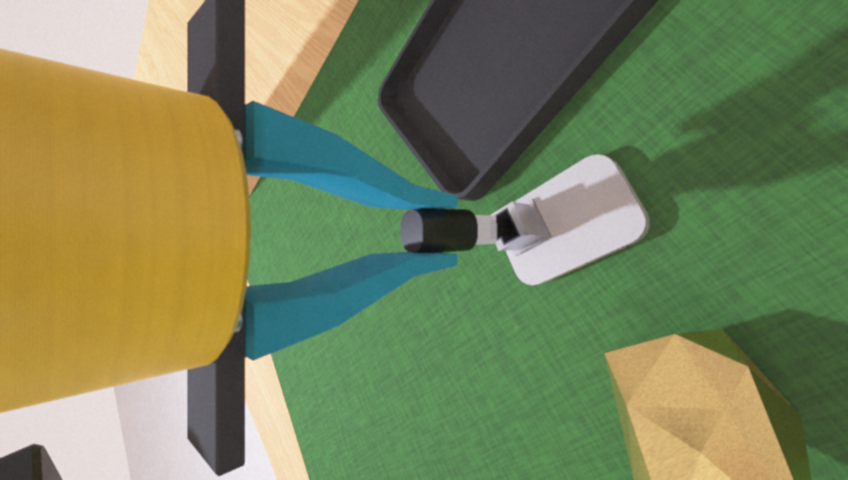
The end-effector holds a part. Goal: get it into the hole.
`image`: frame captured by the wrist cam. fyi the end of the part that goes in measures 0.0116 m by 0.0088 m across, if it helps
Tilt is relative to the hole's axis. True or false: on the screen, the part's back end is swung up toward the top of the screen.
False
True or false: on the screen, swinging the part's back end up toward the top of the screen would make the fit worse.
False
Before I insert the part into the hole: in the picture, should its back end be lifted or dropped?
Lifted
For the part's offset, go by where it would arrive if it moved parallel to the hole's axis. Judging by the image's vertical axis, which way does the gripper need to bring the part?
Up
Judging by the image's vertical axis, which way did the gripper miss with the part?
Down
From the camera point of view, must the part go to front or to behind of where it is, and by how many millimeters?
To front, 3.0 mm
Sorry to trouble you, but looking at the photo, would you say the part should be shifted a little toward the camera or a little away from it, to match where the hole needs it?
toward
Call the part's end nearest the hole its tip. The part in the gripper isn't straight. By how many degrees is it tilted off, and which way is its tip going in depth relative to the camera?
8.2°, tip toward the camera
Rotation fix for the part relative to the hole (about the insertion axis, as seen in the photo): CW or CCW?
CCW
